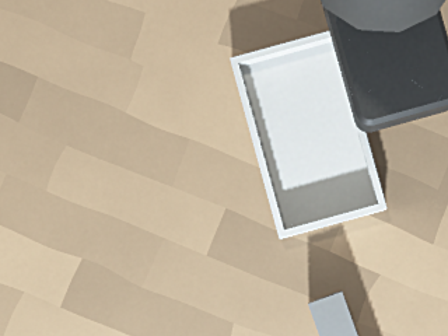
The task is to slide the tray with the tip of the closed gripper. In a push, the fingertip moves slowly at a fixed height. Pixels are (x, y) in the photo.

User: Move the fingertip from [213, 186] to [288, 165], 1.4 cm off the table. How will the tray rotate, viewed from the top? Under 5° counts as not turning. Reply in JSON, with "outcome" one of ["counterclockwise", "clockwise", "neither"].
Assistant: {"outcome": "counterclockwise"}
